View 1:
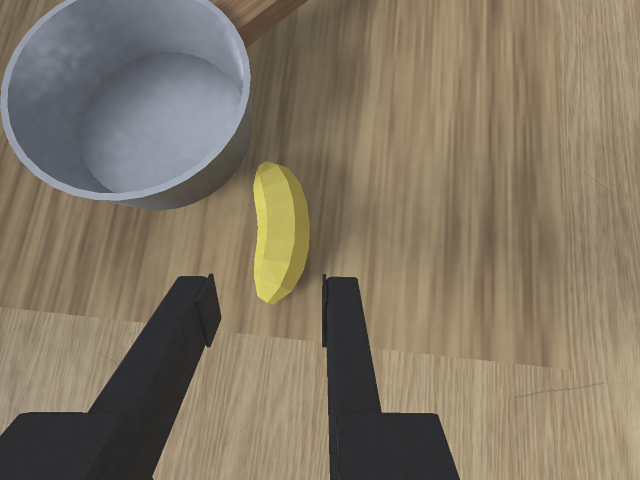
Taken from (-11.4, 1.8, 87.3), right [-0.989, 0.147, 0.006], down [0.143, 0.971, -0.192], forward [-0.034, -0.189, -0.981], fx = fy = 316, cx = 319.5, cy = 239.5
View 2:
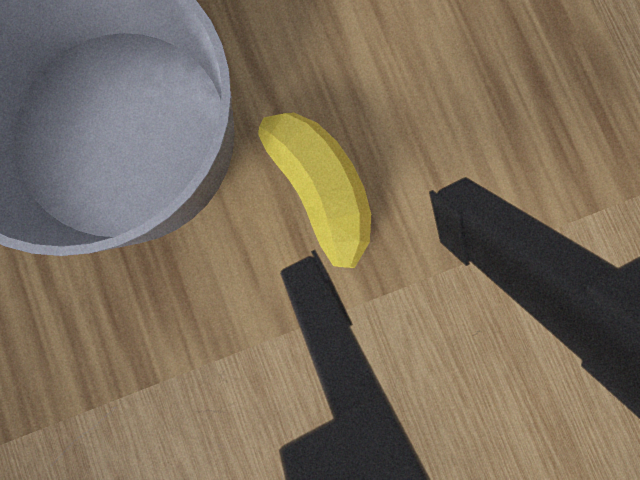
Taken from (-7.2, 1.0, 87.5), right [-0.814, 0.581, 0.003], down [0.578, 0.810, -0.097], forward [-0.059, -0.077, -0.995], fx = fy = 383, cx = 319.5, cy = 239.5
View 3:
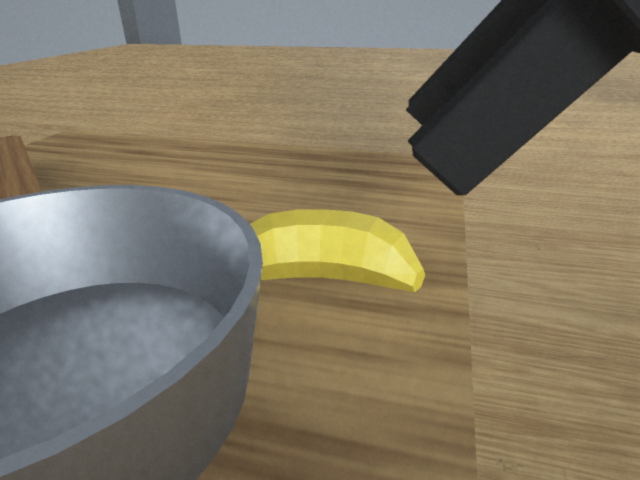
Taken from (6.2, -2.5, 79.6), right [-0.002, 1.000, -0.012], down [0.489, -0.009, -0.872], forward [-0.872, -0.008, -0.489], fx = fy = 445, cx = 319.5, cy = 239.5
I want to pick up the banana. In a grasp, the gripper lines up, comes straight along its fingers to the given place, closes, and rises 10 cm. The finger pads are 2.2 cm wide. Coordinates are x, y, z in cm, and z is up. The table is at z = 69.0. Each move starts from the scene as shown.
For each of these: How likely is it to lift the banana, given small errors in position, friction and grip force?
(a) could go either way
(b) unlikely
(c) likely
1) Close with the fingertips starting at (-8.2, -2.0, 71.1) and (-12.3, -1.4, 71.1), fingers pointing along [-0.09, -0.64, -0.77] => a
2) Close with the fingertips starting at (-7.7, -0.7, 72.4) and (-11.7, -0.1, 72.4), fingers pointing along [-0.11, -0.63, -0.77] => b
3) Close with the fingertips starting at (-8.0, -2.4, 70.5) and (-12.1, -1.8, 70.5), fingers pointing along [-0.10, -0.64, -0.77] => c
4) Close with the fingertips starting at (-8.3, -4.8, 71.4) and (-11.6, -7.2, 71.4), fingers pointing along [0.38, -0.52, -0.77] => b
